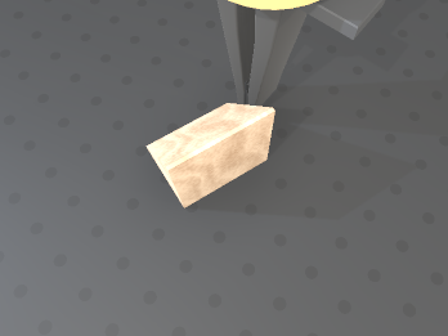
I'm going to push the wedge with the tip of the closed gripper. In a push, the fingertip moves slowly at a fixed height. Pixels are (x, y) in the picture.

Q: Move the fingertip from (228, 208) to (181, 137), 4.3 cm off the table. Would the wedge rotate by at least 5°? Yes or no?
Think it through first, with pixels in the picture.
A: In the picture, it goes mostly up.
The center of mass is at (210, 148). Projected to the push's height, it's at (206, 121).
The push's line passes left of the center of mass.
Pushing up, left of the center of mass, turns it clockwise.
Answer: Yes
